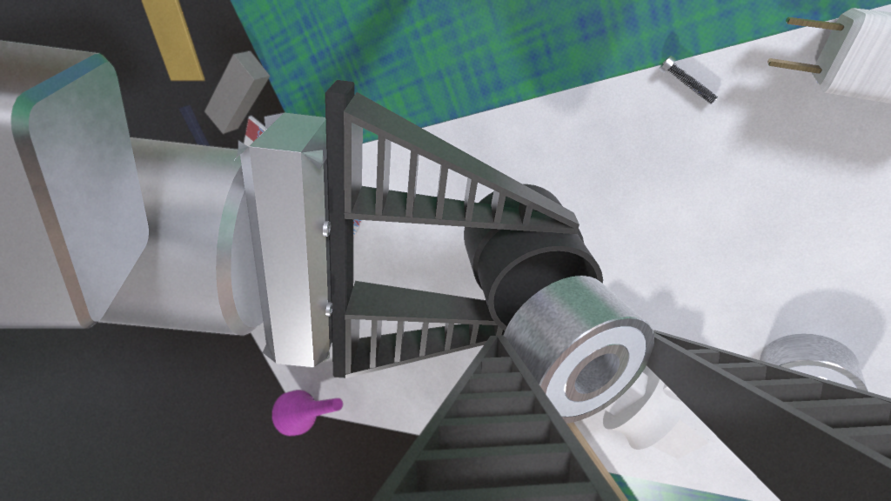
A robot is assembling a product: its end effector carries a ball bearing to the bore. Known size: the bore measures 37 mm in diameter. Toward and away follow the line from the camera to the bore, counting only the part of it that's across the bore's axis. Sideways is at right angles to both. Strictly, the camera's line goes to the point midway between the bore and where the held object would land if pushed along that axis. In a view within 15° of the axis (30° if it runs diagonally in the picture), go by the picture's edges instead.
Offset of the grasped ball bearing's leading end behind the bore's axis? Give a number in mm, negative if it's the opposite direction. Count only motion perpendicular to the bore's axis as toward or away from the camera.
-11.3

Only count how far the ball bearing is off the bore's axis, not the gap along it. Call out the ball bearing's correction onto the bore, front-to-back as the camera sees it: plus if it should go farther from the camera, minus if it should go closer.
+11.3 mm

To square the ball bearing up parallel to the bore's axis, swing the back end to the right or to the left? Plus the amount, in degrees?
Left, 14°
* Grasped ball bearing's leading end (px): (556, 328)
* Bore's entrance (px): (545, 295)
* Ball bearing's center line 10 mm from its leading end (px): (578, 352)
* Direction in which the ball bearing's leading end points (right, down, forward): [-0.39, -0.51, 0.77]
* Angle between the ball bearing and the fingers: 28°
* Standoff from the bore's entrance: 26.0 mm
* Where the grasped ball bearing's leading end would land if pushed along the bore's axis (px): (531, 274)
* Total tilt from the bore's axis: 15°
